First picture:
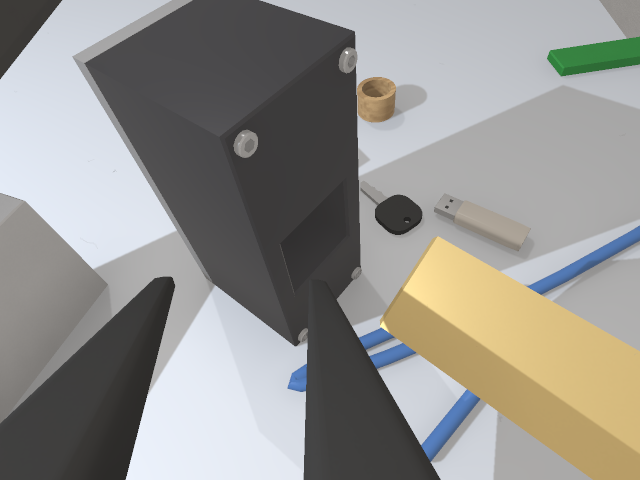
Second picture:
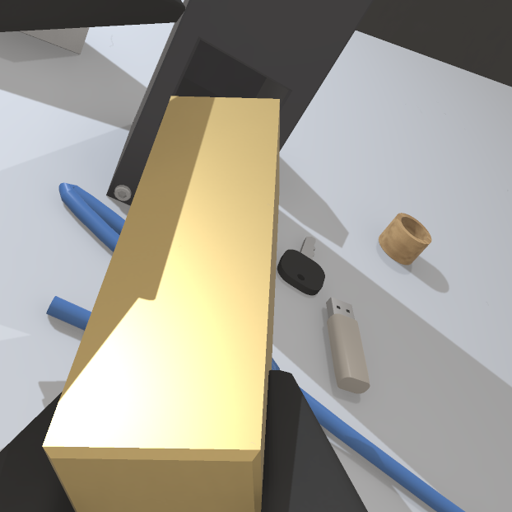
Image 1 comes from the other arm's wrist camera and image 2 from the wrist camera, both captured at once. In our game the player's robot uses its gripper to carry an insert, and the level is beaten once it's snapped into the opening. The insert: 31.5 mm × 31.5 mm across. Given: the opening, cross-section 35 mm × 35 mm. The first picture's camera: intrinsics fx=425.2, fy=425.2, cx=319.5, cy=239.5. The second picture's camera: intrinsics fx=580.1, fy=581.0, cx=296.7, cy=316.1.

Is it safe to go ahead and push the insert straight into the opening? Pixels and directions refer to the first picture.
No. Swing the insert's tail end 2° up in the image, pivoting on its tip. Twist it 29° clockwise, as seen from its tail end. Move the insert 0.0040 m down in the image and 0.0073 m farther from the camera. Then push it straight in.
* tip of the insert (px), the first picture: [415, 283]
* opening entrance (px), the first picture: [319, 239]
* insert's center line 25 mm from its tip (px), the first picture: [484, 328]
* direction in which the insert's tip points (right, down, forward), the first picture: [-0.76, -0.50, 0.42]
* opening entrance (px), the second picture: [224, 108]
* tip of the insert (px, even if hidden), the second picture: [228, 145]
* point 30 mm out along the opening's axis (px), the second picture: [219, 148]
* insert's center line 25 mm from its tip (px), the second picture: [221, 189]
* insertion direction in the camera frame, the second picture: [-0.03, -0.70, 0.71]
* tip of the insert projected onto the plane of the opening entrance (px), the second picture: [234, 89]
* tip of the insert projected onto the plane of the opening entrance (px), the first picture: [317, 226]

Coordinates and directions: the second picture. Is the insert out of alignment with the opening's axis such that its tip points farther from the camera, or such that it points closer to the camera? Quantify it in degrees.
0°

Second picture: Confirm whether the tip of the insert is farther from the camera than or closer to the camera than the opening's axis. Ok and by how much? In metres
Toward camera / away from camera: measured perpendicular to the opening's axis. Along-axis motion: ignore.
0.0078 m closer

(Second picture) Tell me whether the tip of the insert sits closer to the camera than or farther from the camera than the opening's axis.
closer

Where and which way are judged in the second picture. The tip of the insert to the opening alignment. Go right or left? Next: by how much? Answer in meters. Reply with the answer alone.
0.0030 m left
